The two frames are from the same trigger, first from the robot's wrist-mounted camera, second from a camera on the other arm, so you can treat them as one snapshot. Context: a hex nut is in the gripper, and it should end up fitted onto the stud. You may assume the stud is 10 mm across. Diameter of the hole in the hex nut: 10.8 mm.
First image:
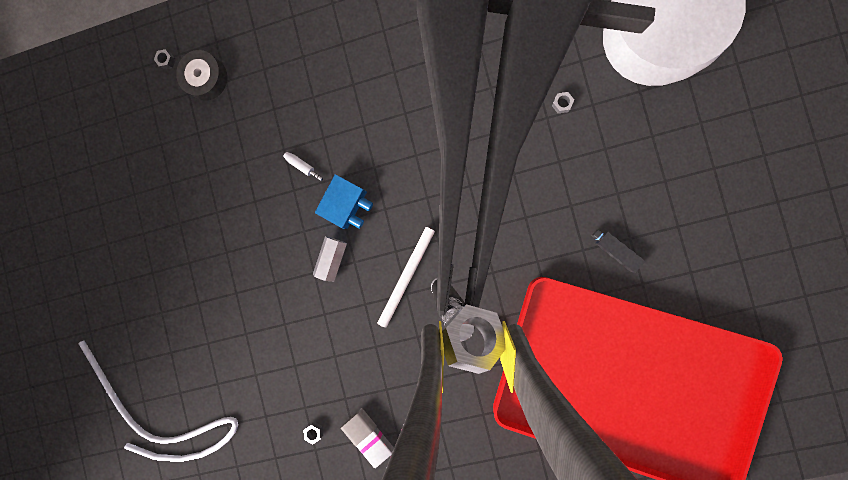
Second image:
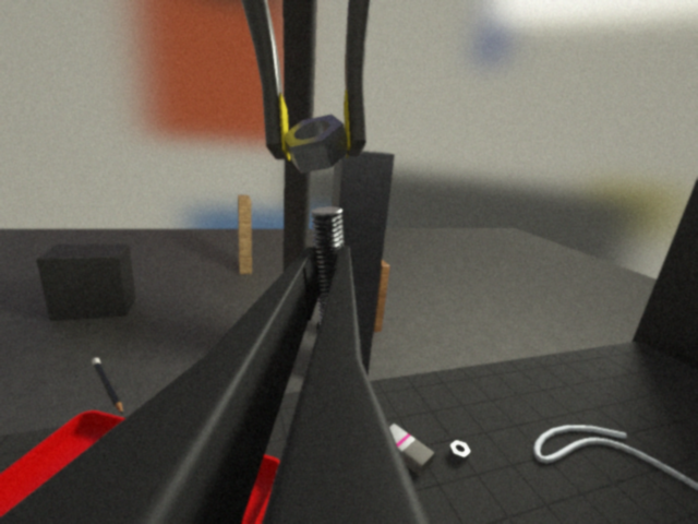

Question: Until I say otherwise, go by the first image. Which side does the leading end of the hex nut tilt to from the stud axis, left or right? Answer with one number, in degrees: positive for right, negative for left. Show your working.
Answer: Leading end at (467, 342)
10 mm back along its center line: (480, 335)
If it were straight, that would be at (471, 350)
The difference has a component of 9.3 px right
At about 3.73 px/mm, that's 9.3 / 3.73 = 2.5 mm
Its tail end leans asin(2.5 / 10) = 14° that way, so its leading end points left
Answer: -14

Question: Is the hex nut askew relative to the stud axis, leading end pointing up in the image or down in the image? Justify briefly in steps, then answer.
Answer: Leading end at (467, 342)
10 mm back along its center line: (480, 335)
If it were straight, that would be at (471, 350)
The difference has a component of 14.2 px up in the image
At about 3.74 px/mm, that's 14.2 / 3.74 = 3.8 mm
Its tail end leans asin(3.8 / 10) = 22° that way, so its leading end points down in the image
Answer: down

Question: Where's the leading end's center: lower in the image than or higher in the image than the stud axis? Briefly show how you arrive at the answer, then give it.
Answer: Leading end at (467, 342), stud at (460, 326)
Gap along the axis ≈ 15.7 mm
Pushed straight on, it lands at (461, 331)
Its miss has a component of 4.5 px down in the image
Scale that way ≈ 3.08 px/mm
Offset = 4.5 / 3.08 = 1.5 mm
Answer: lower
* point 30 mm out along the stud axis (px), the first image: (471, 348)
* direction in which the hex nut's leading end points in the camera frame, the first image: [-0.25, 0.39, 0.89]
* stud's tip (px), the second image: (326, 210)
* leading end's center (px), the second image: (321, 156)
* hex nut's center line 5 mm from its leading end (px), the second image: (315, 141)
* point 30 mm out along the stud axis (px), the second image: (319, 103)
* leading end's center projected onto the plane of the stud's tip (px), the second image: (324, 209)
